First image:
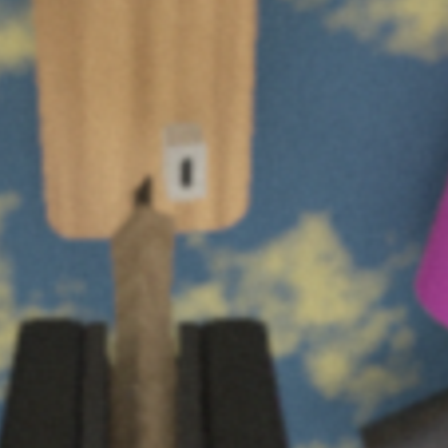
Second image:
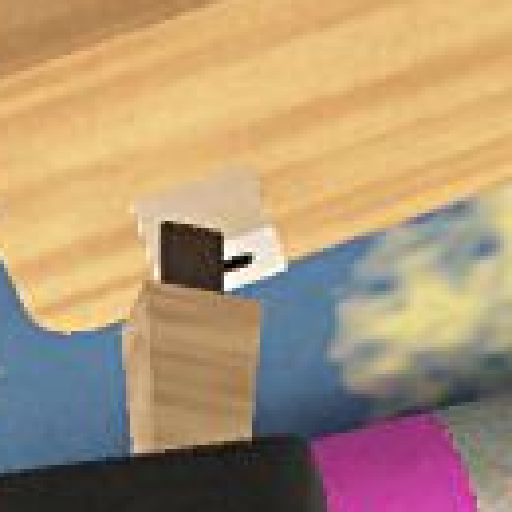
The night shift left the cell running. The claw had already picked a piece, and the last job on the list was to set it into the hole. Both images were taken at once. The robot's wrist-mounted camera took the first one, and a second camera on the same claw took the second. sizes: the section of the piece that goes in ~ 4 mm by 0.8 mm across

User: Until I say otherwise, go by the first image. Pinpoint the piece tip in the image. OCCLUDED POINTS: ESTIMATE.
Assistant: (142, 184)
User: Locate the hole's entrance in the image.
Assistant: (186, 173)
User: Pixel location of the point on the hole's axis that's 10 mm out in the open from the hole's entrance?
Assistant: (198, 220)
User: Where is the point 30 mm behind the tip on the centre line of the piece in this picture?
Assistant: (143, 395)
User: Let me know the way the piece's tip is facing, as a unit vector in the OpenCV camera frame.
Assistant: [0.00, -0.75, 0.67]
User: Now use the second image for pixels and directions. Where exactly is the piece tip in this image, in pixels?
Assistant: (192, 230)
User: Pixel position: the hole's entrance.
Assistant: (219, 268)
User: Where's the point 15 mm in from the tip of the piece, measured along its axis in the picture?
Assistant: (191, 429)
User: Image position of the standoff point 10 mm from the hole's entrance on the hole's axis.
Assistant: (264, 396)
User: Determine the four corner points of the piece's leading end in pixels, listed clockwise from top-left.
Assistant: (162, 219), (225, 232), (221, 240), (158, 227)
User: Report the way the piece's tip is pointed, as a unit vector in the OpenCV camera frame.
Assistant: [0.00, -0.75, 0.67]
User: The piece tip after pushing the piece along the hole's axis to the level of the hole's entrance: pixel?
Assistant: (189, 221)
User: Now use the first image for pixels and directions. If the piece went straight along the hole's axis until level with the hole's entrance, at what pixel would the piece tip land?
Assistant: (142, 181)
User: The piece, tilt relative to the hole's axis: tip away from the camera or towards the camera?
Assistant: towards
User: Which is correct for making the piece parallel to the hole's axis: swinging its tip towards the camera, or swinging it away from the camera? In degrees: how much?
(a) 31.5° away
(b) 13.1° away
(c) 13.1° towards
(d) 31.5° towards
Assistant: b
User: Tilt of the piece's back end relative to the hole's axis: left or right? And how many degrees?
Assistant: left, 8.1°
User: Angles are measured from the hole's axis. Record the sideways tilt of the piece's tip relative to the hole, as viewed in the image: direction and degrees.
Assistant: Right, 8.1°
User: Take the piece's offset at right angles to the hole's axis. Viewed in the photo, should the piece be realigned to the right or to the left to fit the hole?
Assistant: Right
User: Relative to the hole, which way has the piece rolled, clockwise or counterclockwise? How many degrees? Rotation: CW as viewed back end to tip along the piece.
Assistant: clockwise, 30.0°
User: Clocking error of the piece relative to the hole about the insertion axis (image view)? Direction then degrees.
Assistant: CW 30.0 deg
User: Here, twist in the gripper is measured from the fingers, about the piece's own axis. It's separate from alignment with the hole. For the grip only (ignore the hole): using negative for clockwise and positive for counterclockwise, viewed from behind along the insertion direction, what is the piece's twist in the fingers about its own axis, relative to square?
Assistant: -30.0°
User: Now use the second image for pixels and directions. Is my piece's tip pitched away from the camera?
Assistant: Yes.
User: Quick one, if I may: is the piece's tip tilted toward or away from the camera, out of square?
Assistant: Away
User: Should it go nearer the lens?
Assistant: No
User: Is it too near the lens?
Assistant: Yes
